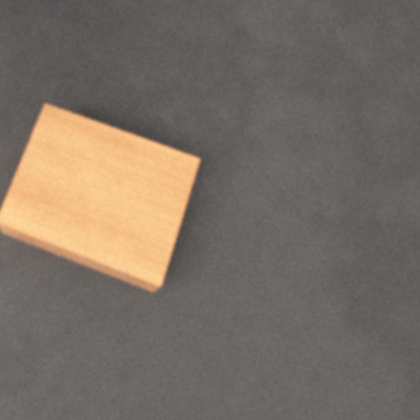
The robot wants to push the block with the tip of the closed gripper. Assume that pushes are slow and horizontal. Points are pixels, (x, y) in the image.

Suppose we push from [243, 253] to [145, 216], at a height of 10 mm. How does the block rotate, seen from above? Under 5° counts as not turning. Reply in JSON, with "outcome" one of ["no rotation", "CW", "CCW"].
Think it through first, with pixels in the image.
In the image, it goes mostly left.
The center of mass is at [98, 196].
The push's line passes through the center of mass.
Pushing left, through the center of mass, slides it with almost no turn.
Answer: {"outcome": "no rotation"}
